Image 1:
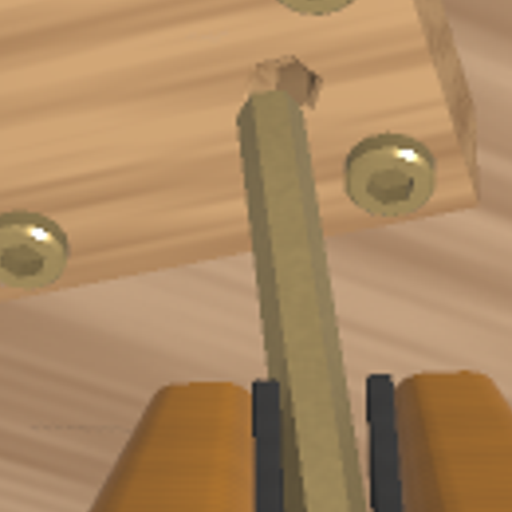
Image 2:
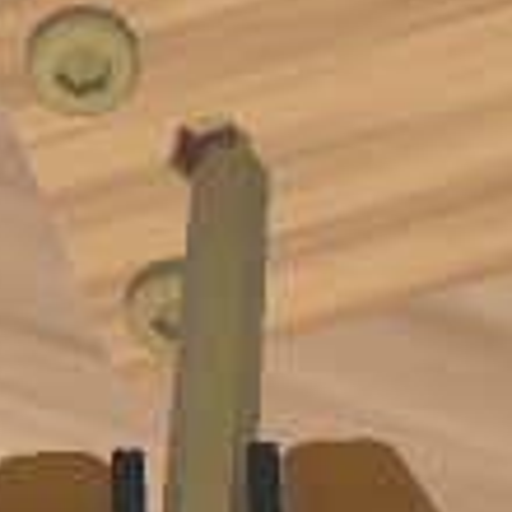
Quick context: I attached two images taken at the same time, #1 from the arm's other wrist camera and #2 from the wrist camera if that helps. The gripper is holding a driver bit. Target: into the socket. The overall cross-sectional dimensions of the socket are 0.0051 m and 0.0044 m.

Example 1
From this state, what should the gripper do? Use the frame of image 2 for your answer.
Swing the driver bit's tail end 8° to the right, pivoting on its leading end. Roll it 15° anticlockwise, as seen from its tail end. Shift the driver bit 1 mm to the left. Then guide it straight in.
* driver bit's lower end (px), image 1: (269, 111)
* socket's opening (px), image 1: (282, 88)
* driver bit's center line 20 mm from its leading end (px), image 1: (297, 309)
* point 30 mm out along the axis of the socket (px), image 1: (262, 396)
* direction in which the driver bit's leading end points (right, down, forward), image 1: [-0.11, -0.70, 0.70]
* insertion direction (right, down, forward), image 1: [0.03, -0.71, 0.70]
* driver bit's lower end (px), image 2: (231, 173)
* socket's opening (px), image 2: (214, 151)
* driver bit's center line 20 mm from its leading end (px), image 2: (217, 375)
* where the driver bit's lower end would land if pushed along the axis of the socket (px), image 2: (227, 150)
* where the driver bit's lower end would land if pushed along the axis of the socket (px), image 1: (270, 89)
